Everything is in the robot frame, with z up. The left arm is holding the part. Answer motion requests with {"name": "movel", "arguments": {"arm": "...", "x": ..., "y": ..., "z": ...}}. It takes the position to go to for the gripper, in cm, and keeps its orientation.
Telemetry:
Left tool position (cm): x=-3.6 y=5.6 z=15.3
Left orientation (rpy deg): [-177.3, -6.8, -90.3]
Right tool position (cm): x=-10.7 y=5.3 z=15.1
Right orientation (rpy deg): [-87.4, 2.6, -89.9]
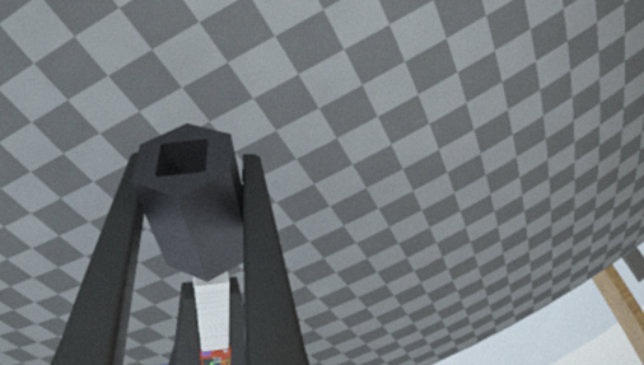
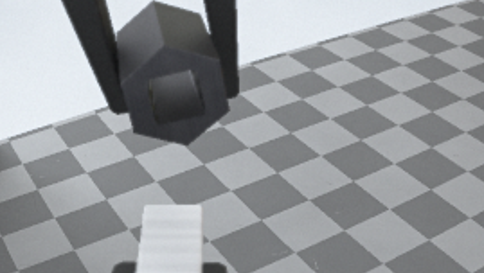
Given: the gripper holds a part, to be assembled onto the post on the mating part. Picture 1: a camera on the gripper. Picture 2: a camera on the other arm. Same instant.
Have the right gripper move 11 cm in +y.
{"name": "movel", "arguments": {"arm": "right", "x": -10.7, "y": 16.3, "z": 15.1}}
